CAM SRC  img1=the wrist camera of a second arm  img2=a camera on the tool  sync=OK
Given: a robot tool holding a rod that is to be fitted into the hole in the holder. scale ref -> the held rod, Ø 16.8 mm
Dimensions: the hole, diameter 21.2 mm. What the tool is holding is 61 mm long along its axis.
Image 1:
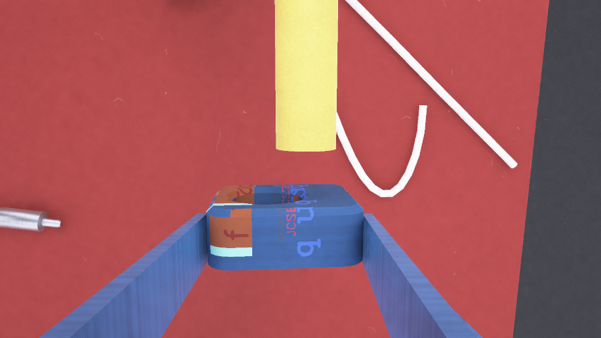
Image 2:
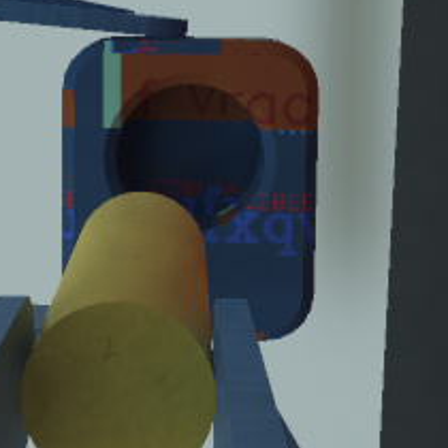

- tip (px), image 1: [305, 148]
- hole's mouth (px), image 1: [267, 194]
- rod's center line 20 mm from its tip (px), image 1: [306, 75]
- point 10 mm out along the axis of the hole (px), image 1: [267, 161]
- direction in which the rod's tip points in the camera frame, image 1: [0.00, 0.99, 0.16]
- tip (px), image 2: [141, 255]
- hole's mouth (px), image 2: [190, 159]
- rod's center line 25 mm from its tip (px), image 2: [133, 300]
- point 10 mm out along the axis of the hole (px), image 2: [190, 169]
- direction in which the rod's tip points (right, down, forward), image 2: [0.02, -0.11, 0.99]
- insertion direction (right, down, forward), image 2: [0.02, -0.11, 0.99]
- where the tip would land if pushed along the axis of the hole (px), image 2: [144, 234]
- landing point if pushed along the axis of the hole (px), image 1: [305, 198]

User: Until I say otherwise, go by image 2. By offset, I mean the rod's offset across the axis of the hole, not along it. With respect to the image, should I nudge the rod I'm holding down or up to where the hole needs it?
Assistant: up

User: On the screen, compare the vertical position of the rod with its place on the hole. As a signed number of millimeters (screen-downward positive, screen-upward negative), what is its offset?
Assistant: +10.7 mm

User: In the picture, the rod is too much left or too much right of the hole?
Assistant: Too much left

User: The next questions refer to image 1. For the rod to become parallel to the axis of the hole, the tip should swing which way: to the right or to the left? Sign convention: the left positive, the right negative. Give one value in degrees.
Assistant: 0

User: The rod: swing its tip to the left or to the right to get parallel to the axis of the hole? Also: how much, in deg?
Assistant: 0°
